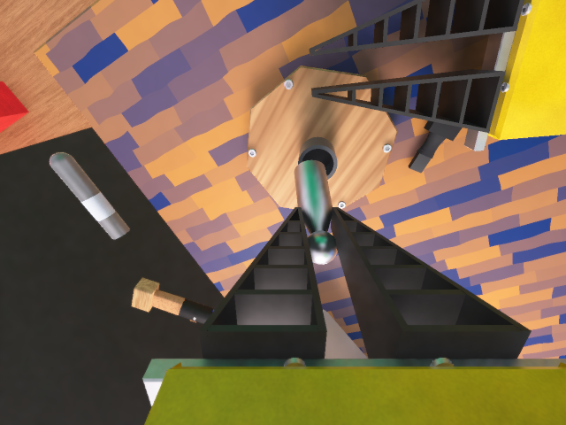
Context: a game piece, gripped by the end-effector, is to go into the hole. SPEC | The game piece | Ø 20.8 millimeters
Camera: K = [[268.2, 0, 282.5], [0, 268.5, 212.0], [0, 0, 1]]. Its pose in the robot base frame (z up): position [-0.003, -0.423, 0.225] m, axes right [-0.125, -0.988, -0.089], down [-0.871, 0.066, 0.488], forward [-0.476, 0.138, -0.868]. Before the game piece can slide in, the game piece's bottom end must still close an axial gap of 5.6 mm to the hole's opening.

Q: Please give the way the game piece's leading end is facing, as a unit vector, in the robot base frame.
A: [0.51, 0.08, -0.86]
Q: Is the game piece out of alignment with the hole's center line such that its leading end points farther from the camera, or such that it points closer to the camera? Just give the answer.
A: Closer
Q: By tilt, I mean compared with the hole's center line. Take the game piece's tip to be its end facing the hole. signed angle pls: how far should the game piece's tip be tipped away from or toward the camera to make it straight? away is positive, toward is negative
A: +30.5°
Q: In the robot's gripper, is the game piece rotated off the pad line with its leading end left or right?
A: Left
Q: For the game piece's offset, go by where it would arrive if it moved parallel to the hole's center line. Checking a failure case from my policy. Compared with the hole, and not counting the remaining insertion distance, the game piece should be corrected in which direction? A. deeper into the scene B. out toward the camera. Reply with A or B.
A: B
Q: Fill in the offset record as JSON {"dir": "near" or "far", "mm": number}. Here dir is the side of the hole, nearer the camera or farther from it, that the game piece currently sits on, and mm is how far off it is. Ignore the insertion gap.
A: {"dir": "far", "mm": 1.7}
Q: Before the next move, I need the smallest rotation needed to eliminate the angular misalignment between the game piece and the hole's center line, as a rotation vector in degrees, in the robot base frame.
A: [-5, 31, 0]
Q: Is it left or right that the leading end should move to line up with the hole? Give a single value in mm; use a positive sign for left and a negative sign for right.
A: -5.4
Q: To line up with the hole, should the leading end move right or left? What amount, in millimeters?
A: Right, 5.4 mm
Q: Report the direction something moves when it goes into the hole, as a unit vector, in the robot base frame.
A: [0.00, 0.00, -1.00]
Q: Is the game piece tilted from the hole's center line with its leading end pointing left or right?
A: Left
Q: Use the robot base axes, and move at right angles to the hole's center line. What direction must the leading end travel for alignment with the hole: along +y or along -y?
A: -y
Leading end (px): (309, 170)
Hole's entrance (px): (317, 164)
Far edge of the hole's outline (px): (317, 179)
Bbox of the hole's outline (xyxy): [301, 148, 333, 179]
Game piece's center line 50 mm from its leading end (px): (319, 238)
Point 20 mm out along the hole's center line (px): (318, 175)
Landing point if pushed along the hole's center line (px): (309, 167)
